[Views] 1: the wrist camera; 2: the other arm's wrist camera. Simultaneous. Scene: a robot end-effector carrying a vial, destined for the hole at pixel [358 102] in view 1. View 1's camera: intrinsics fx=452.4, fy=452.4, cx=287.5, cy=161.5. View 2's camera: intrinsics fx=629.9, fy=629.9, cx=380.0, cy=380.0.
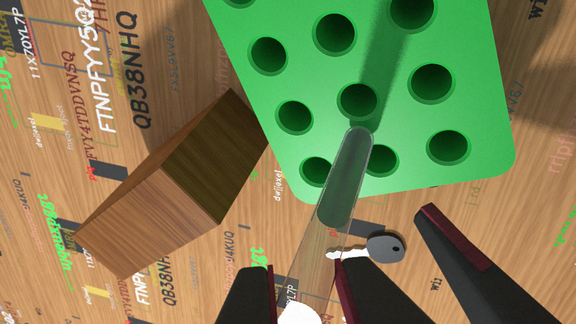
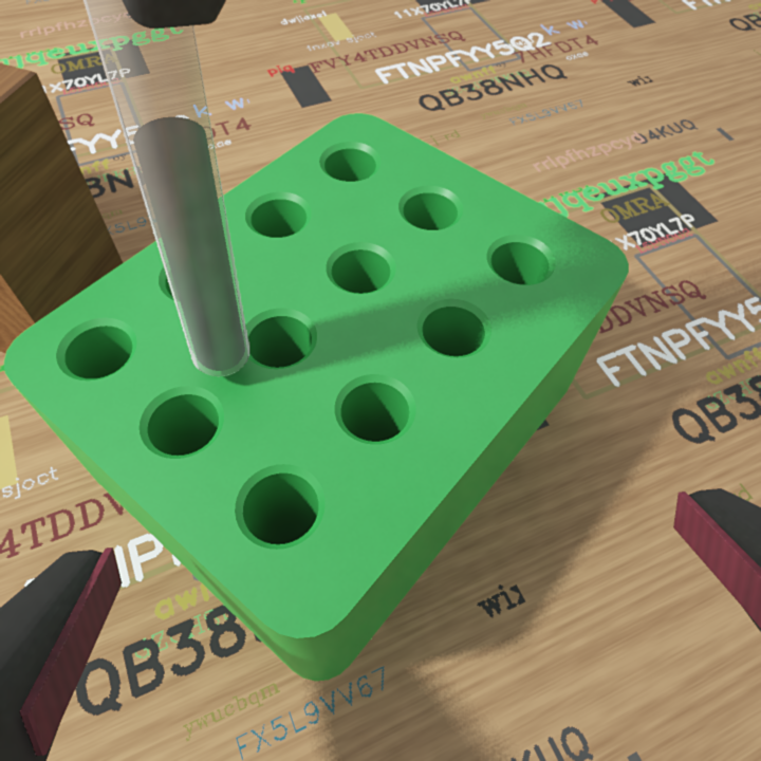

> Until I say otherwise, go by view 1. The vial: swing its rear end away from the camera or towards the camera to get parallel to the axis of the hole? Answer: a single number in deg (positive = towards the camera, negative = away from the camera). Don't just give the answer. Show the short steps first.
If it were straight, the vial would be seen about 31° from end-on
It's seen about 29° from end-on
Its rear end leans 31 - 29 = 2° towards the camera, so its tip points away from the camera
Final answer: -2
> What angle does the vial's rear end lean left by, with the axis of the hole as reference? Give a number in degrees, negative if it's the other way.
1
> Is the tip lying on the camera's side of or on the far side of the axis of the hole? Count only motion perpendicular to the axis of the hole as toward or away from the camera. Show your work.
View 1: tip at [359, 137], hole at [358, 102]
View 2: tip at [221, 355], hole at [279, 337]
Let g be the gap along the axis, d the offset away from view 1's camera, and s the offset to the right in view 1
s ≈ 4.4 mm
In view 1 it looks 12.3 mm out along the axis: 0.46 g + 0.89 d - 0.03 s = 12.3
In view 2 it looks -1.6 mm out along the axis: 0.61 g - 0.05 d - 0.79 s = -1.6
Solving: g = 4.0 mm, d = 11.9 mm
Final answer: Far side
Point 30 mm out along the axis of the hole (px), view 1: [343, 144]
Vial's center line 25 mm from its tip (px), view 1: [347, 173]
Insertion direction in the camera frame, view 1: [0.27, -0.54, 0.79]
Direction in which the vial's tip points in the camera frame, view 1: [0.29, -0.50, 0.82]
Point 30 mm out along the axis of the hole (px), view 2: [259, 229]
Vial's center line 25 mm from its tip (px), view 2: [199, 262]
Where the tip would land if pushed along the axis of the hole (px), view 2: [225, 367]
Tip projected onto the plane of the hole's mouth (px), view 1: [361, 132]
